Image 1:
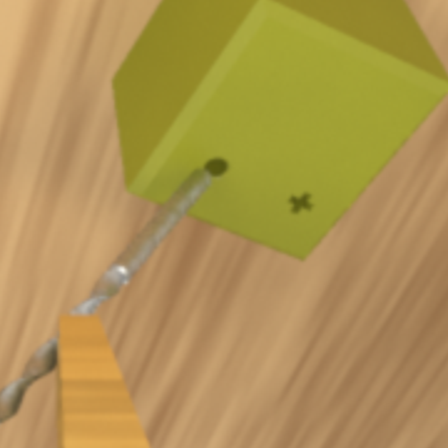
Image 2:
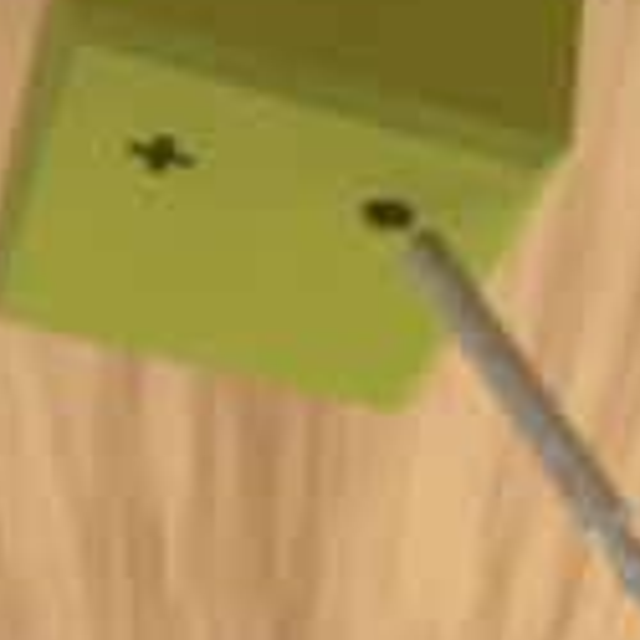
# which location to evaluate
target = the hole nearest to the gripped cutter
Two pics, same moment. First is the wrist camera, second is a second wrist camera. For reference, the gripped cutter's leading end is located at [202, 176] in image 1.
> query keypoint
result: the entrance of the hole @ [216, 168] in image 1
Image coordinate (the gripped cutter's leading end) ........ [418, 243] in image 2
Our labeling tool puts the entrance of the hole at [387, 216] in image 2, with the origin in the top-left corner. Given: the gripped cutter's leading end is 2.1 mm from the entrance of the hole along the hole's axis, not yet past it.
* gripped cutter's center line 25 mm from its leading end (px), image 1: [121, 270]
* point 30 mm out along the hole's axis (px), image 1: [250, 307]
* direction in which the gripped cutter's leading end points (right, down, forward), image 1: [0.54, -0.52, 0.66]
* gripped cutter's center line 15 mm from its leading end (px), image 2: [526, 401]
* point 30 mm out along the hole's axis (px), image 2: [336, 611]
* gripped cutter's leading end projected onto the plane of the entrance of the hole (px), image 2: [421, 217]
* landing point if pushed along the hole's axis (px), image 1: [200, 167]
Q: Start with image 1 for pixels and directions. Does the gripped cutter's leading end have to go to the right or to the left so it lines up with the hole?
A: right
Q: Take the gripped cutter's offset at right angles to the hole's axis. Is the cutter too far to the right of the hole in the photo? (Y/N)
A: N
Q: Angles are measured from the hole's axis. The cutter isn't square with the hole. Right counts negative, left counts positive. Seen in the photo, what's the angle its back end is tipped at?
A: 32°
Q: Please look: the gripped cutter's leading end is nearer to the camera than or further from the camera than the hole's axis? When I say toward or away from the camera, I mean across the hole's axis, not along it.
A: nearer
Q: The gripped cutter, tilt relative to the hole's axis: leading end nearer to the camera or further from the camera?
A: further
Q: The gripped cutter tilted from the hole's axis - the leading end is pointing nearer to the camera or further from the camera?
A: further
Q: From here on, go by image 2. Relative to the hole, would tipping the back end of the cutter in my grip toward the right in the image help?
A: No
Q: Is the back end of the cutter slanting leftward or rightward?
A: It slants rightward.
